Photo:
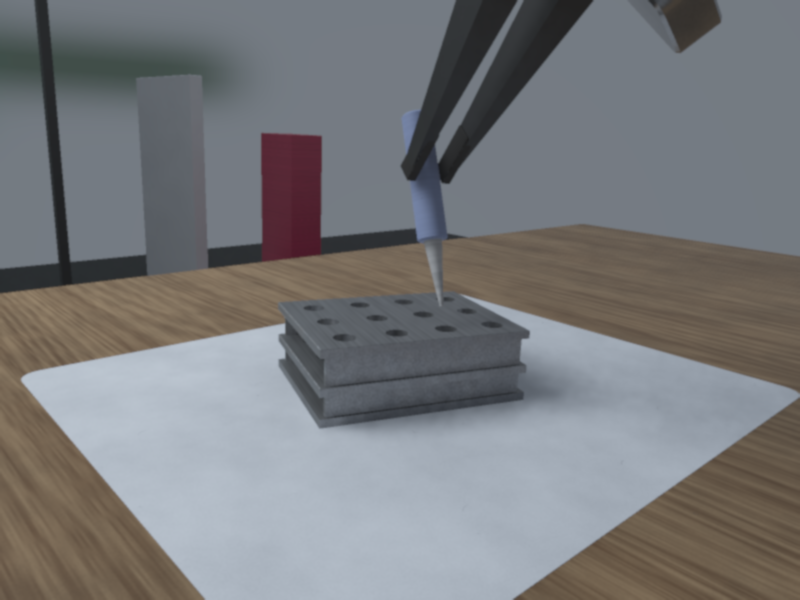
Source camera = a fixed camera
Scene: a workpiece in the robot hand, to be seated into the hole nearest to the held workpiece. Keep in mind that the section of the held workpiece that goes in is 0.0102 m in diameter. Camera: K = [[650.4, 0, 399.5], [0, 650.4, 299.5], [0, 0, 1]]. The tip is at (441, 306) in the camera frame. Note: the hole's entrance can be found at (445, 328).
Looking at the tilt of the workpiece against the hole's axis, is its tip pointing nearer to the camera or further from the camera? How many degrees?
19 degrees nearer
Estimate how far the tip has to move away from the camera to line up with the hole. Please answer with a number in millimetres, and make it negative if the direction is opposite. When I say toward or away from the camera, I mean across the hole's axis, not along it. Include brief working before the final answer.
Tip at (441, 306), hole at (445, 328)
Gap along the axis ≈ 11.4 mm
Pushed straight in, it lands at (440, 326)
Its miss has a component of 2.2 px further from the camera
Scale that way ≈ 0.54 px/mm
Offset = 2.2 / 0.54 = 4.1 mm
Answer: -4.1
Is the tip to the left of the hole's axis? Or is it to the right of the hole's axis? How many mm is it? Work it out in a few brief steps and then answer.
Tip at (441, 306), hole at (445, 328)
Gap along the axis ≈ 11.4 mm
Pushed straight in, it lands at (440, 326)
Its miss has a component of 5.7 px to the left
Scale that way ≈ 1.84 px/mm
Offset = 5.7 / 1.84 = 3.1 mm
Answer: 3.1 mm left
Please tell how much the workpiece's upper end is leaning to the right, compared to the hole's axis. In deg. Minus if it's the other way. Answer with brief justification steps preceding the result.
Tip at (441, 306)
50 mm back along its center line: (429, 216)
If it were straight, that would be at (447, 213)
The difference has a component of 18.0 px to the left
At about 1.87 px/mm, that's 18.0 / 1.87 = 9.6 mm
Its upper end leans asin(9.6 / 50) = 11° that way, so its tip points to the right
Answer: -11
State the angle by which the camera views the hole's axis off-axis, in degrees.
73
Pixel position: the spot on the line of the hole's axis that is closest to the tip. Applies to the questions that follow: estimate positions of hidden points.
(447, 308)
